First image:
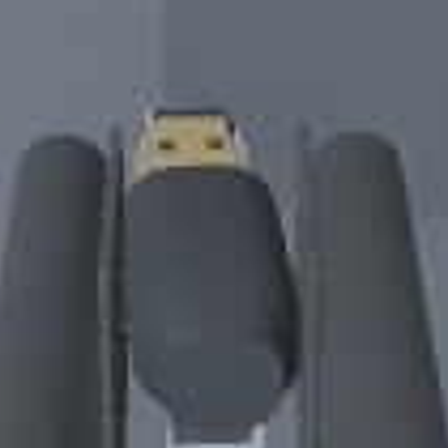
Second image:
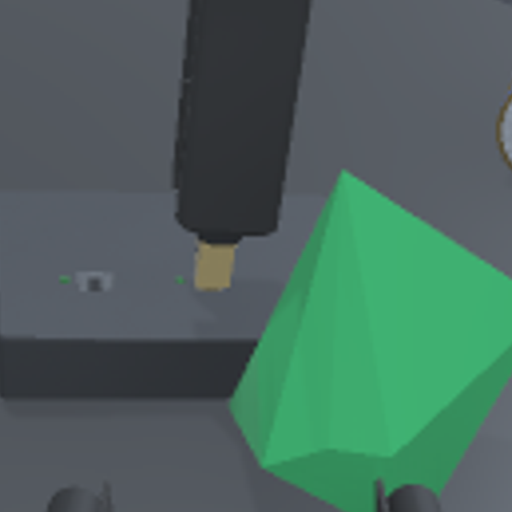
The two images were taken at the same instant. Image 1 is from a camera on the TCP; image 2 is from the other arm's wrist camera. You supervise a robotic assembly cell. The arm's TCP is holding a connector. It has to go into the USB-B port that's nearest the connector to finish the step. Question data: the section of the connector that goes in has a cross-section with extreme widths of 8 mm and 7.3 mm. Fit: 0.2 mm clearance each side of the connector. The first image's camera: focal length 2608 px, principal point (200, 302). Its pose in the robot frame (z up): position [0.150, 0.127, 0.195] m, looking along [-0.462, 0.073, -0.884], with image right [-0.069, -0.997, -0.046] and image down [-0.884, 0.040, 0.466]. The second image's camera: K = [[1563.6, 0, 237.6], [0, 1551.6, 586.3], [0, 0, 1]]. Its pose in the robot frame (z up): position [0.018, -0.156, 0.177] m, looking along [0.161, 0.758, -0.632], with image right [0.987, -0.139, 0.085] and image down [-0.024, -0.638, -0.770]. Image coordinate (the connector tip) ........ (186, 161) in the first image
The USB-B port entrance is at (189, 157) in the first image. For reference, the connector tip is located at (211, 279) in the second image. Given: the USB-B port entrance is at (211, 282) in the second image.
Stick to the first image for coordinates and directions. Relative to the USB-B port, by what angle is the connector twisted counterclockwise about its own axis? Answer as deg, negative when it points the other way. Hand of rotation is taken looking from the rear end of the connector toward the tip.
-3.5
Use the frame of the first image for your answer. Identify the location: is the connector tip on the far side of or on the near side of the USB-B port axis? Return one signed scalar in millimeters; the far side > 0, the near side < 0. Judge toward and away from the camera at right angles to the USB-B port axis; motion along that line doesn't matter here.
0
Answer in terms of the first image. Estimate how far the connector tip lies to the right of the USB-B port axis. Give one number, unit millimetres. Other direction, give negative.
0
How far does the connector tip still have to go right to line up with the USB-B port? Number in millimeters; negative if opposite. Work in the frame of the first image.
0
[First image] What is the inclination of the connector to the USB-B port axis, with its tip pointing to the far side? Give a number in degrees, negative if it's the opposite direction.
2.7
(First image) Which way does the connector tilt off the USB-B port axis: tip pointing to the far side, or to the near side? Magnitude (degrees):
far side, 2.7°
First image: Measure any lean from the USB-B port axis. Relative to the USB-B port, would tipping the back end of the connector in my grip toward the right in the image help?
No
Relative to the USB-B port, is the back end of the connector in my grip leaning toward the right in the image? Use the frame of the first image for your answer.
Yes
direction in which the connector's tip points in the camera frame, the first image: [-0.07, -0.43, 0.90]
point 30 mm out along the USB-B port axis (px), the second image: (222, 151)
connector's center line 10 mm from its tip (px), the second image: (216, 240)
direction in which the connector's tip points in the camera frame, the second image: [-0.13, 0.69, 0.71]
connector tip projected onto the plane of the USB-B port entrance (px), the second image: (211, 281)
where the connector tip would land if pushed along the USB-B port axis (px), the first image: (186, 157)
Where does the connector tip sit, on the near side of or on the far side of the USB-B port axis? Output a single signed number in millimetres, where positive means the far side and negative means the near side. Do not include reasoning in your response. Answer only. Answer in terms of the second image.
0
